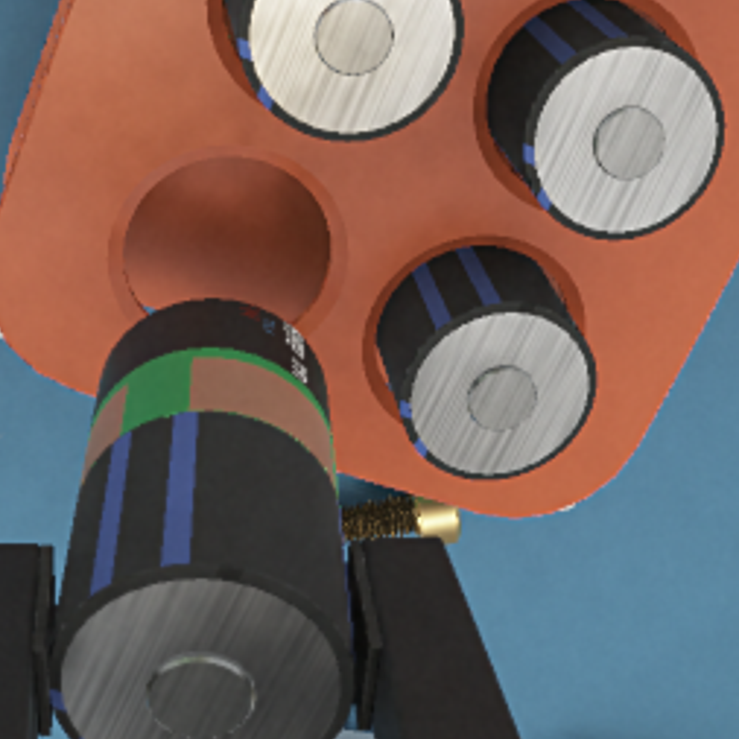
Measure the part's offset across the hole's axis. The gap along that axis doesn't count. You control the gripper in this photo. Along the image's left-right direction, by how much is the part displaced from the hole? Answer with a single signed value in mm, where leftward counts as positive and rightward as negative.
+4 mm
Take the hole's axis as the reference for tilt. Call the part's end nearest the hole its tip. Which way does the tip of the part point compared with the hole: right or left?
Right
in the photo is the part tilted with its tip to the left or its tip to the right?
right
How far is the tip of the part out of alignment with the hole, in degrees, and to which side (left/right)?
3.9 degrees, right
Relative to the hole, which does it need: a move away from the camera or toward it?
toward
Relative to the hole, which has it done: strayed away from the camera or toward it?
away
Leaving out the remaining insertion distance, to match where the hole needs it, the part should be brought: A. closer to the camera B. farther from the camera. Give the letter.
A
